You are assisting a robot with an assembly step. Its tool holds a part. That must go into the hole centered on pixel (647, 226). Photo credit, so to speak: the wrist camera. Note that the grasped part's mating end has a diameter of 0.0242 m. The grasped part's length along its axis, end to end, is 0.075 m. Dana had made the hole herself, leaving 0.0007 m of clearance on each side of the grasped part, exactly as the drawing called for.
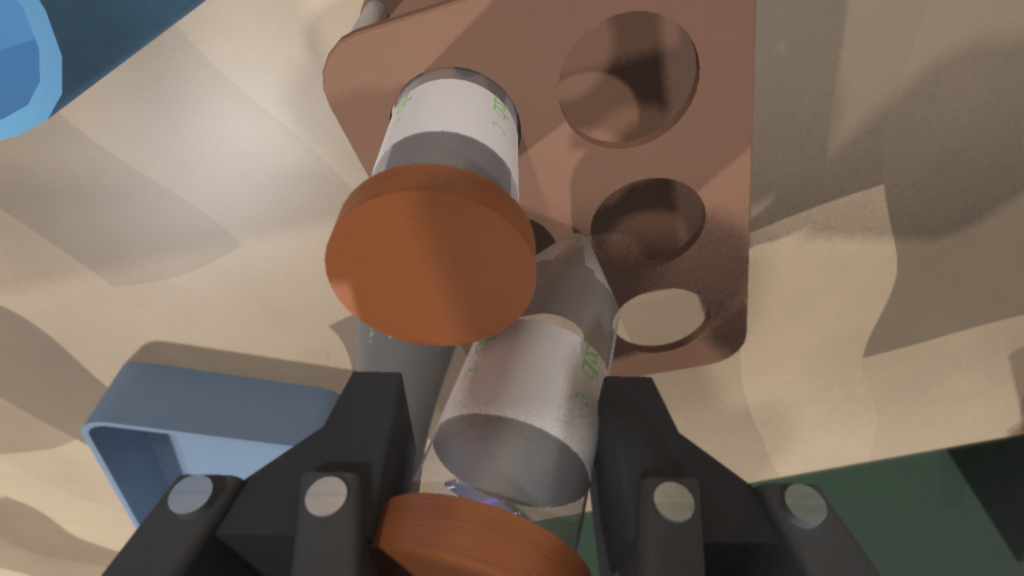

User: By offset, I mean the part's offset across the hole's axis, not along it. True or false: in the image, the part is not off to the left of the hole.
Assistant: False
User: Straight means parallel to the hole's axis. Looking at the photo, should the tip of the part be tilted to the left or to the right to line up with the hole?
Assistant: To the left.
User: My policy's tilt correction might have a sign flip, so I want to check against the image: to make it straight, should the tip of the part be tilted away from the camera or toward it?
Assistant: The tip should be tilted toward the camera.
